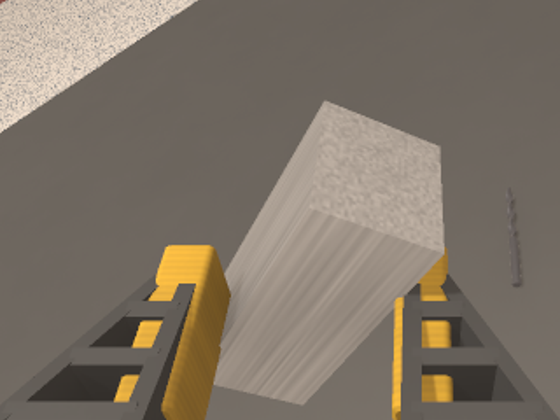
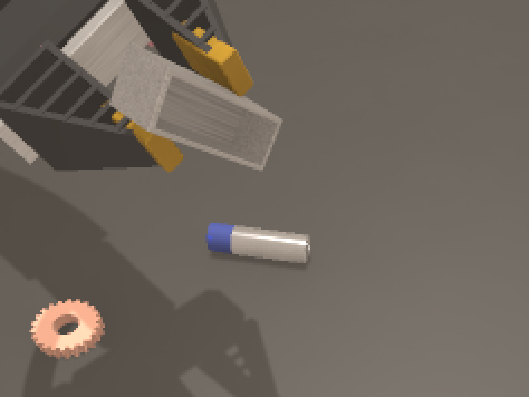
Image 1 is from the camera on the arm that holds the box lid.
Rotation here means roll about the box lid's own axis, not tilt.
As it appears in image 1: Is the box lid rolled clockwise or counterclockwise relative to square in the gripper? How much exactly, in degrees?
clockwise, 29 degrees
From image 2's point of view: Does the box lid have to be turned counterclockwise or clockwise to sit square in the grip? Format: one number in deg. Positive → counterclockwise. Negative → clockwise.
-29
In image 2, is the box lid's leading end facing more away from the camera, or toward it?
toward
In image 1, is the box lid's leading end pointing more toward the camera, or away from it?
away
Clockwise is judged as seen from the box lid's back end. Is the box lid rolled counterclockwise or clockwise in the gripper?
clockwise
